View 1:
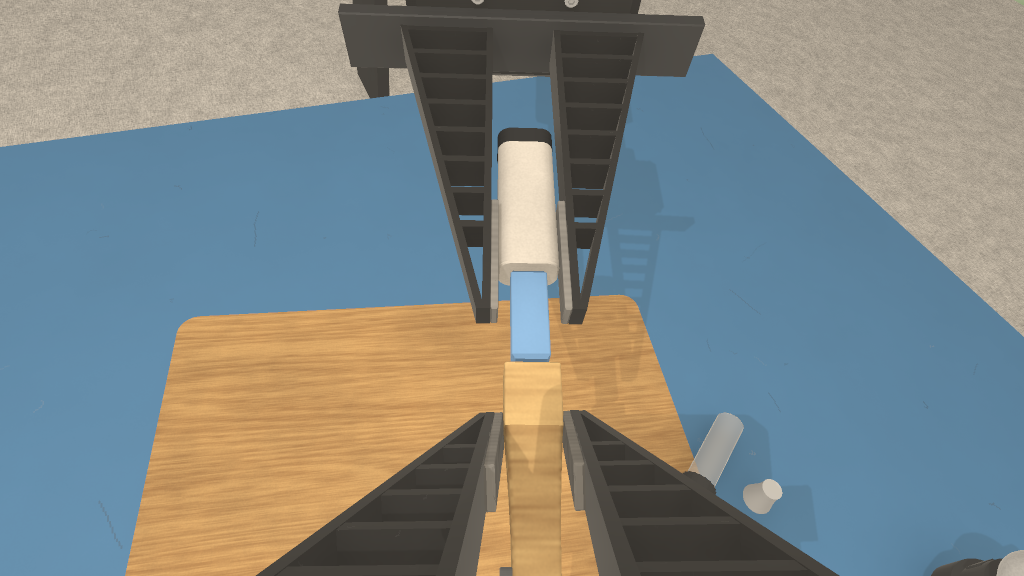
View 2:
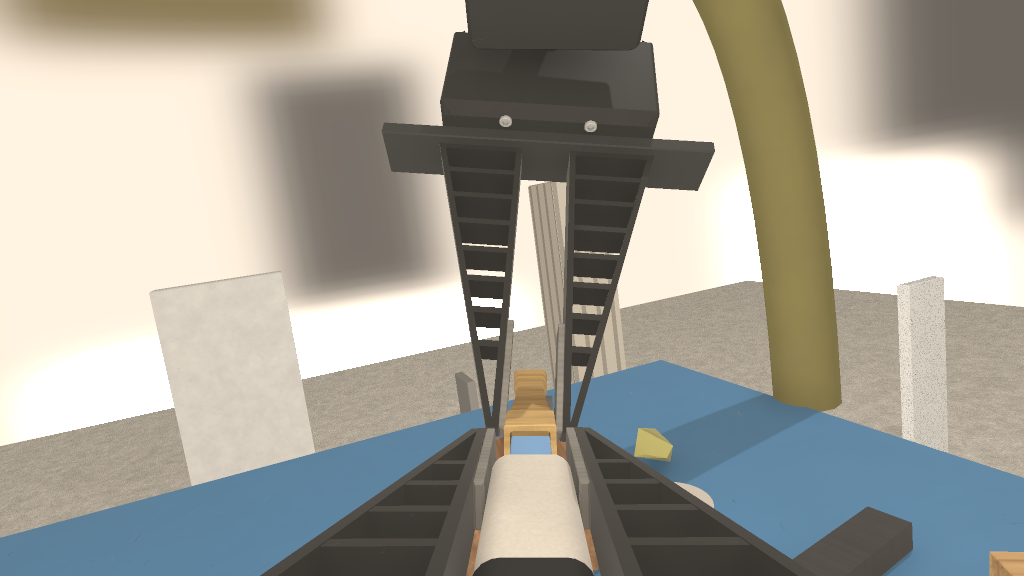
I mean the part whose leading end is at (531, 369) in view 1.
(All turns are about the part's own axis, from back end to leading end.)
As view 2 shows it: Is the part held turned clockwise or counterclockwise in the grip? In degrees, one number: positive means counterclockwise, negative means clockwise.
5
